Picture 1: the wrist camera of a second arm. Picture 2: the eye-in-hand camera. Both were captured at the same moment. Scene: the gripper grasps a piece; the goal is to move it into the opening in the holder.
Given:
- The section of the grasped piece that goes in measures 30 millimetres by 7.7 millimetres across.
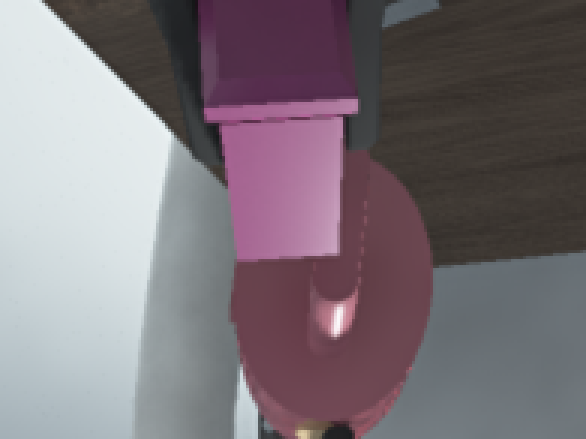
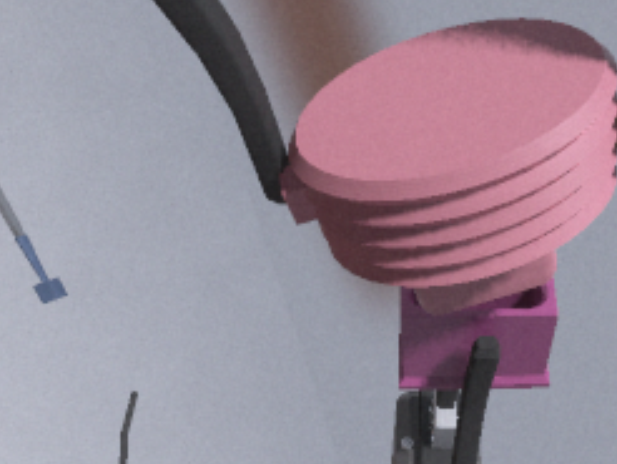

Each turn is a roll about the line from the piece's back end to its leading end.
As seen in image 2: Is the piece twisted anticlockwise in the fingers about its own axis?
yes
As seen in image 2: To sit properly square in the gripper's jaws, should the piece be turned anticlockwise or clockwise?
clockwise
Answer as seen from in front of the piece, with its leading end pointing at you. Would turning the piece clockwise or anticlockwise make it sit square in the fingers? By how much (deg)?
anticlockwise, 9.0 deg
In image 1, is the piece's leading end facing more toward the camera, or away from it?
toward
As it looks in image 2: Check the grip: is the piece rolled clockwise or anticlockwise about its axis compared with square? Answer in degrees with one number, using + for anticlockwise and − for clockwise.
9.0
